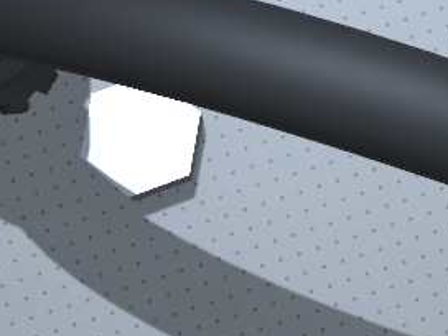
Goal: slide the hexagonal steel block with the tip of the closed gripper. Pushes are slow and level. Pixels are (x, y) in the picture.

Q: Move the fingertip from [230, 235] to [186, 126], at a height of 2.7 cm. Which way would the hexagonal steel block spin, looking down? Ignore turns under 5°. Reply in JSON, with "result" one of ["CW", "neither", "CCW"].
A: {"result": "CCW"}
